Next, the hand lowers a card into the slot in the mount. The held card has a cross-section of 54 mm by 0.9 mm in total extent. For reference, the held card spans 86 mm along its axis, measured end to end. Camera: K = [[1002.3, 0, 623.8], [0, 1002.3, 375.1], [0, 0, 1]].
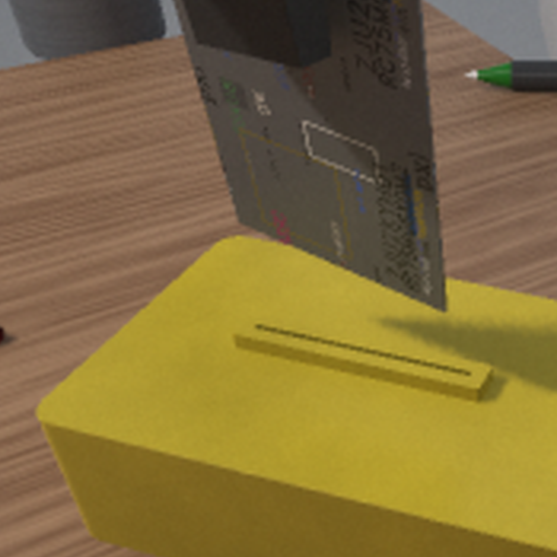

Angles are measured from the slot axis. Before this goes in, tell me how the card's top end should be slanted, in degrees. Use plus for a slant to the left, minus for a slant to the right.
-2°
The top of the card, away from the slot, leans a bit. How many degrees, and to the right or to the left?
2° to the left
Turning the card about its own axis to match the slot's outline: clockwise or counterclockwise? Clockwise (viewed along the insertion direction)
Counterclockwise
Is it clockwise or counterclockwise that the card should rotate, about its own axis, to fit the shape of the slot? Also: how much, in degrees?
Counterclockwise, 10°
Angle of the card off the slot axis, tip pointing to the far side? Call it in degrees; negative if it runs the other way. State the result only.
+11
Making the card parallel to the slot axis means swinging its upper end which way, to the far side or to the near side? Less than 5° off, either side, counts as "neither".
Far side
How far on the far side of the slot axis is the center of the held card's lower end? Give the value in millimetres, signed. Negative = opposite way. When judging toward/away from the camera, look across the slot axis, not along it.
+1
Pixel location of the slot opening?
(360, 349)
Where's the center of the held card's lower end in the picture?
(340, 266)
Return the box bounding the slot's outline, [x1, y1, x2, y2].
[256, 324, 468, 375]
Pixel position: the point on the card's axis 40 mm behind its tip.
(310, 114)
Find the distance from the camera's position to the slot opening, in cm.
24.1 cm
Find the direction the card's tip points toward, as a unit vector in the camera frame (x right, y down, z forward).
[-0.08, 0.62, 0.78]
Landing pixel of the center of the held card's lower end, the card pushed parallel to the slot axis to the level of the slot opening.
(353, 347)
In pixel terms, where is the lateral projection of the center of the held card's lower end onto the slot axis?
(348, 267)
